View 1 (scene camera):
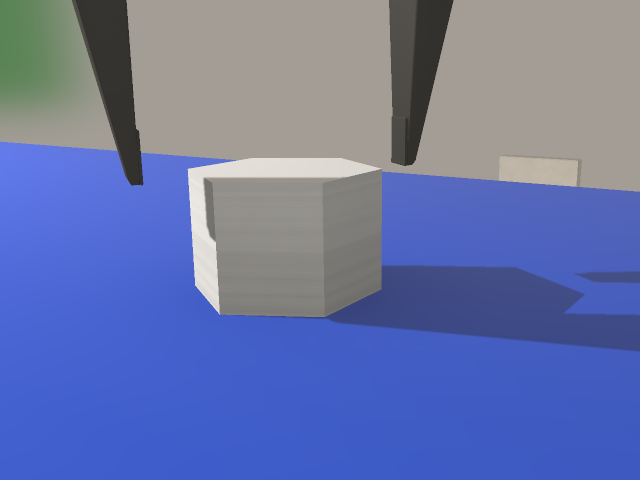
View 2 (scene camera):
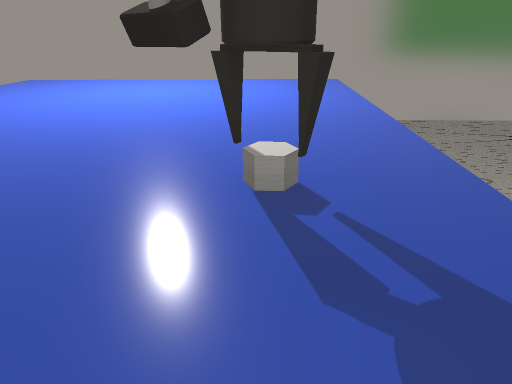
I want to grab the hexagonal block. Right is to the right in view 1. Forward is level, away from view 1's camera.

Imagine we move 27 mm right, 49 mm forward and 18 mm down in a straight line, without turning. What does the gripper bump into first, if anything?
The hexagonal block
